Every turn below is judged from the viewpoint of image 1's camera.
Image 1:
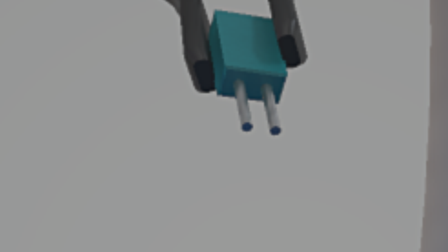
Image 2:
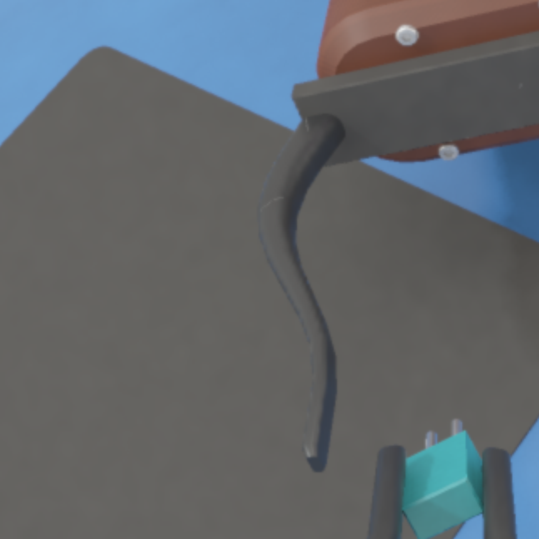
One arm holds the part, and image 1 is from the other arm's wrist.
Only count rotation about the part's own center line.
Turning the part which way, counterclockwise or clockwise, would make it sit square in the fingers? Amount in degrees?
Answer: counterclockwise, 28.6 degrees
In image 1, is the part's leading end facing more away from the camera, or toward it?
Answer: toward
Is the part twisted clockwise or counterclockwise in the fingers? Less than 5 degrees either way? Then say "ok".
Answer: clockwise
